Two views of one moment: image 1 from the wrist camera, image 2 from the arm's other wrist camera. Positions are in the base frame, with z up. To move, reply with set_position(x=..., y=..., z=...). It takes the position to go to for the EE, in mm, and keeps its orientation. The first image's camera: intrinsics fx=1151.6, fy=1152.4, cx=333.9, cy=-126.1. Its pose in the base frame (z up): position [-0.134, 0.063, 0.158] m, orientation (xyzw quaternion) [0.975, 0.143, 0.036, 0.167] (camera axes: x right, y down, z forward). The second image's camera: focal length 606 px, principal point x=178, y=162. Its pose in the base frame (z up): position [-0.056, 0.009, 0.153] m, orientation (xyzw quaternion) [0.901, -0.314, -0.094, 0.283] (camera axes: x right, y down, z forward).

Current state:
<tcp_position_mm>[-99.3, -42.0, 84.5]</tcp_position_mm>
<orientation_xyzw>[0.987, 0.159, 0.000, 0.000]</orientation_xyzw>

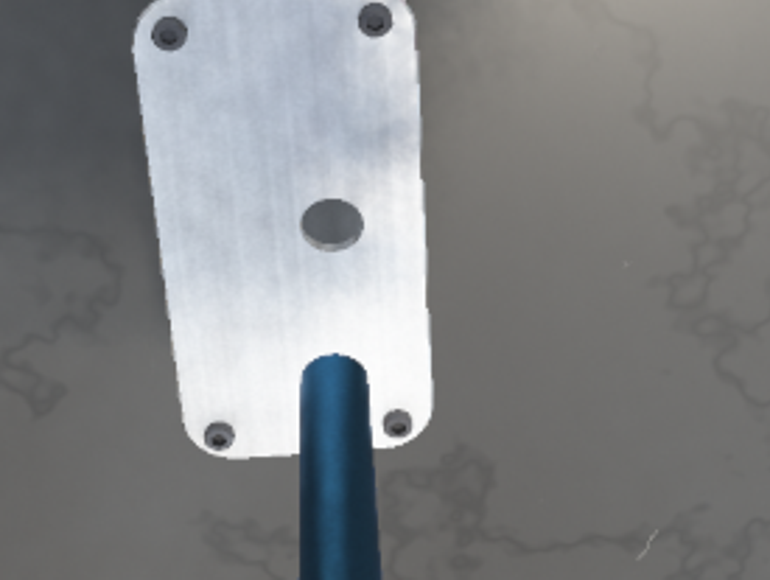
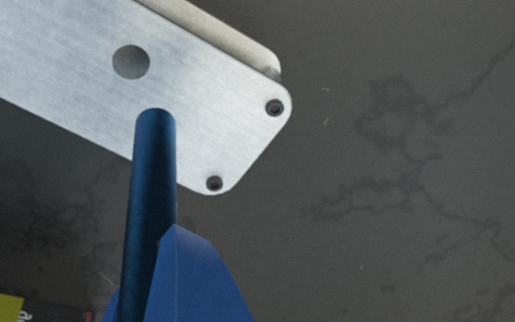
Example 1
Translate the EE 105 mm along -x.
set_position(x=-204.3, y=-42.0, z=84.5)

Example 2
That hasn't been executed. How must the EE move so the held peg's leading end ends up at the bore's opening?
set_position(x=-101.4, y=-34.7, z=63.3)
